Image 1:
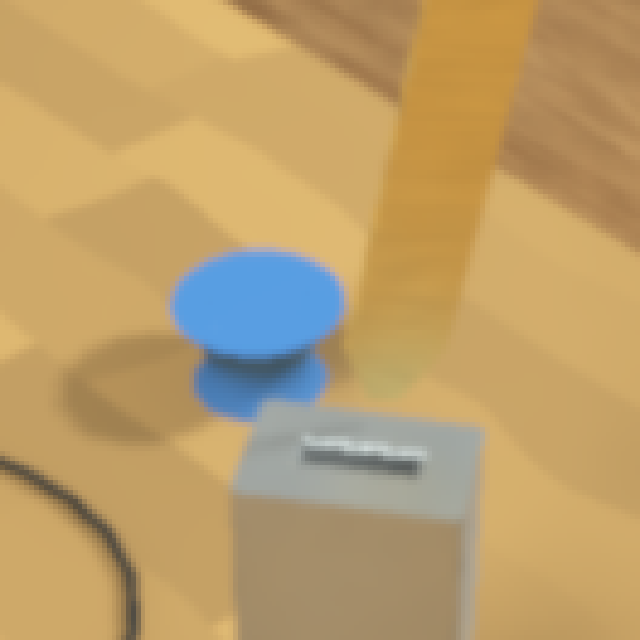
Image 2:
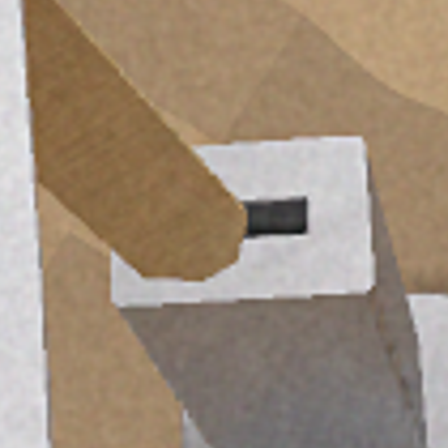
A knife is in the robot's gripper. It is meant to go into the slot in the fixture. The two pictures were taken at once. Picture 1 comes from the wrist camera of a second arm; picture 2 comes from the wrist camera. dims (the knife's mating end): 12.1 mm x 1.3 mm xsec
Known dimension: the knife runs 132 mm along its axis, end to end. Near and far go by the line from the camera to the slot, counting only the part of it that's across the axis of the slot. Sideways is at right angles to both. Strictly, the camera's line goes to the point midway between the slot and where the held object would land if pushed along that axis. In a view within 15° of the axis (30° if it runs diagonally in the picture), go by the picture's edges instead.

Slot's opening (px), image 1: (360, 458)
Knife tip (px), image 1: (383, 397)
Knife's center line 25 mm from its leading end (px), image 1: (422, 237)
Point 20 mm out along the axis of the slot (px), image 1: (361, 324)
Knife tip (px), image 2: (219, 268)
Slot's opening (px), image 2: (238, 219)
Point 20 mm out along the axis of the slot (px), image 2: (206, 149)
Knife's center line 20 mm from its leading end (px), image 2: (150, 198)
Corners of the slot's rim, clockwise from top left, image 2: (170, 207), (305, 198), (307, 232), (170, 241)
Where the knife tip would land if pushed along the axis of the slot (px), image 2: (226, 281)
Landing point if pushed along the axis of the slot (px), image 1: (383, 424)
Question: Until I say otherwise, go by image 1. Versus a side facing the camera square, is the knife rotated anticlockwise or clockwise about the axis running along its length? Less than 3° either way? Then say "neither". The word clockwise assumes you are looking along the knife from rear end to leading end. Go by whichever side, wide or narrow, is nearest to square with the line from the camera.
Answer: Anticlockwise
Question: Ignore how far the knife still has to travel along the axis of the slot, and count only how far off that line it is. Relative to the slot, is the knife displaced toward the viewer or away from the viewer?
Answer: Away from the viewer
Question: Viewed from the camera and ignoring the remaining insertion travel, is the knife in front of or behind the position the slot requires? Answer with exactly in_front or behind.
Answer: behind
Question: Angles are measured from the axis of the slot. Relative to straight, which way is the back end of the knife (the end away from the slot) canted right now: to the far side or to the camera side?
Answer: Camera side
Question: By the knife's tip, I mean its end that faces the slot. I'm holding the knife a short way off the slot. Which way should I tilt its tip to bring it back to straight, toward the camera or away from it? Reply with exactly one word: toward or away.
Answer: toward
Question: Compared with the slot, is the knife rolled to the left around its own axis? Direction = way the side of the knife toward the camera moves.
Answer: No
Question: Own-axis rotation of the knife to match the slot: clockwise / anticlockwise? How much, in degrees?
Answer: 24.1° clockwise
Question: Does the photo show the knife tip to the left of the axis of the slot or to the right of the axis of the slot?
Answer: Right
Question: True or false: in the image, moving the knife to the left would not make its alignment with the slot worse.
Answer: True
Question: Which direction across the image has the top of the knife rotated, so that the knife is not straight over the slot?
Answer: Right
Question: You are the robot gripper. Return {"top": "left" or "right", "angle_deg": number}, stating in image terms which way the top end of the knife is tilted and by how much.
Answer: {"top": "right", "angle_deg": 9.3}
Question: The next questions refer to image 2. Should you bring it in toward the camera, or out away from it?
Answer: Out away from it
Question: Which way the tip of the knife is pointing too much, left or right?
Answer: It points too much to the right.
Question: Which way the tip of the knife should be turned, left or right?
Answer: It should be turned to the left.
